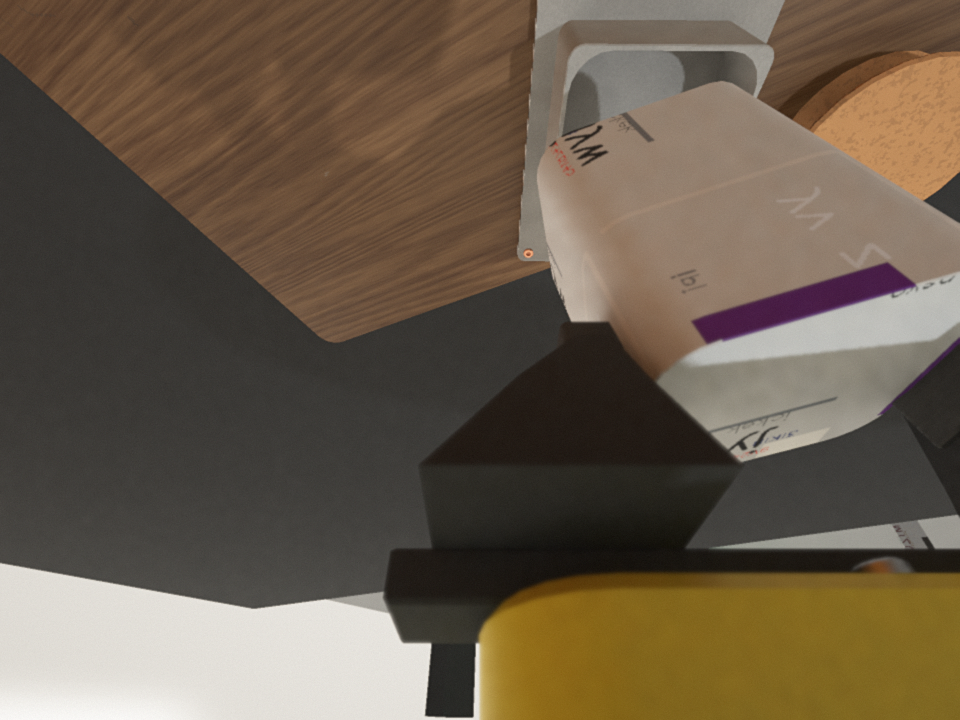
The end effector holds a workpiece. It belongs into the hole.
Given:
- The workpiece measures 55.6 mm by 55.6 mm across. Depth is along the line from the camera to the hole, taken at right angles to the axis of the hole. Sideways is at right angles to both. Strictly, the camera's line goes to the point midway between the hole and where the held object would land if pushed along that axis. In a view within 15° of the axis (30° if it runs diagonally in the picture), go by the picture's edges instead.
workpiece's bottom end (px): (633, 204)
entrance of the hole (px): (643, 152)
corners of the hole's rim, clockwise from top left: (574, 50), (773, 51), (694, 227), (549, 225)
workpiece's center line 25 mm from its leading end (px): (671, 253)
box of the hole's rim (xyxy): [549, 50, 773, 227]
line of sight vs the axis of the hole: 29°
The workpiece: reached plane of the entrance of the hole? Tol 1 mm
no
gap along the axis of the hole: 34 mm
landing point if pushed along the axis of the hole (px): (614, 155)
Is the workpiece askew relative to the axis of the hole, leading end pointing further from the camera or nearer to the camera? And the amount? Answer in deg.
7° nearer
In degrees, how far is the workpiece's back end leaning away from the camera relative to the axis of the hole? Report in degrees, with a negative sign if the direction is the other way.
7
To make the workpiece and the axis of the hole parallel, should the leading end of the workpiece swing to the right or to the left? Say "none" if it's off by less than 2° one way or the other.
right
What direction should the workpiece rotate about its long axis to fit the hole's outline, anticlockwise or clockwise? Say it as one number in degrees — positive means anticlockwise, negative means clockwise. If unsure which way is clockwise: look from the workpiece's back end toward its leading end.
-15
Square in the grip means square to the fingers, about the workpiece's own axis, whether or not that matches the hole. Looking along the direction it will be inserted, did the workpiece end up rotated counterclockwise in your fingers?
Yes
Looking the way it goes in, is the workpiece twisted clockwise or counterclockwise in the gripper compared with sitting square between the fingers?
It's twisted counterclockwise in the gripper.
